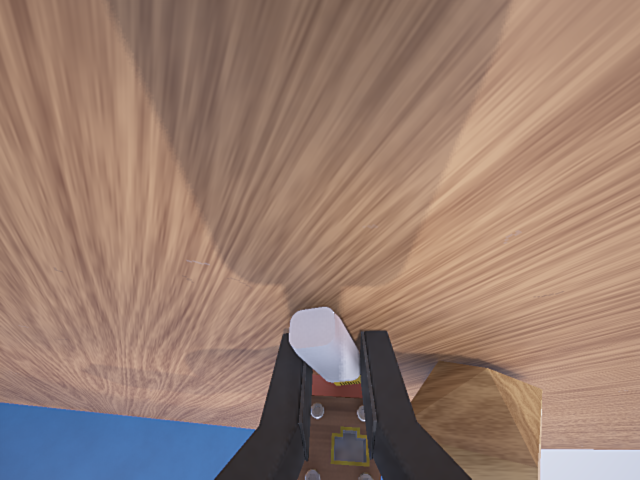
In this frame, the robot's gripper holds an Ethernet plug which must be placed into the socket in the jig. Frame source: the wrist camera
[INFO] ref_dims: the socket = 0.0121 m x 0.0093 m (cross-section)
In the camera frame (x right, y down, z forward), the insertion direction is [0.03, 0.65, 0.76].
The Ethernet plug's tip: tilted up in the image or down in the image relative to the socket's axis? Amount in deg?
down, 1°
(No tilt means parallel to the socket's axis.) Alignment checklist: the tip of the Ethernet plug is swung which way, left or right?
right
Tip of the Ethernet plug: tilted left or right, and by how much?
Right by 14°
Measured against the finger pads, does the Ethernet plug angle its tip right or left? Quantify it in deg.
right, 14°
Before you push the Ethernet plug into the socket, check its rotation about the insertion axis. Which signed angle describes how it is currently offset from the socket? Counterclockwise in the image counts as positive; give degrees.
+4°
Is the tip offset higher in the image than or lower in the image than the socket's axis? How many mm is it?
higher, 22.5 mm
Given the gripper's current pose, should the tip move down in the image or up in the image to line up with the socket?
down
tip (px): (350, 375)
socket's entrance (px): (350, 449)
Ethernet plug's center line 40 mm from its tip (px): (320, 338)
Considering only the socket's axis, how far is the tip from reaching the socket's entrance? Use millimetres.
Unclear from nearly end-on: probably 7 to 21 mm. A look from the side would settle it.
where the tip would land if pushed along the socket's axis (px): (349, 382)
